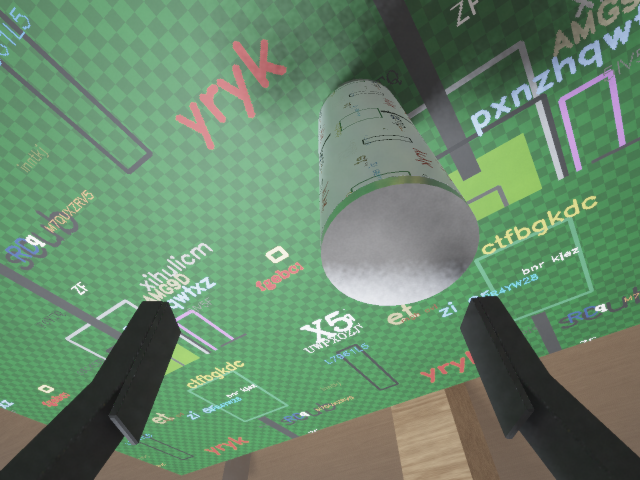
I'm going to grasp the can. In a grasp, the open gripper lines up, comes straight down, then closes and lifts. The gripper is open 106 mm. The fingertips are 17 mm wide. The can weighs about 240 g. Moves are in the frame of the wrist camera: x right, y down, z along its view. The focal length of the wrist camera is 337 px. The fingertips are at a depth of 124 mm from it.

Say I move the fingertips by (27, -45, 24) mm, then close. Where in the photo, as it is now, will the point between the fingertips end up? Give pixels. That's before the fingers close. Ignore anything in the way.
(380, 200)

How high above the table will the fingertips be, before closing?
94 mm

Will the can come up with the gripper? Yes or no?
Yes

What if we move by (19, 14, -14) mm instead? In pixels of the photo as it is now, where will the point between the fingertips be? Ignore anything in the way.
(379, 366)

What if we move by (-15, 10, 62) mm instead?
(293, 308)

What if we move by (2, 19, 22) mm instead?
(324, 346)

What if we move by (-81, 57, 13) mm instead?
(119, 448)

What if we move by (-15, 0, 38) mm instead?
(289, 297)

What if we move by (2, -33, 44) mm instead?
(323, 227)

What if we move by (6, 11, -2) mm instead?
(336, 347)

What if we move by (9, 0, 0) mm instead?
(345, 314)
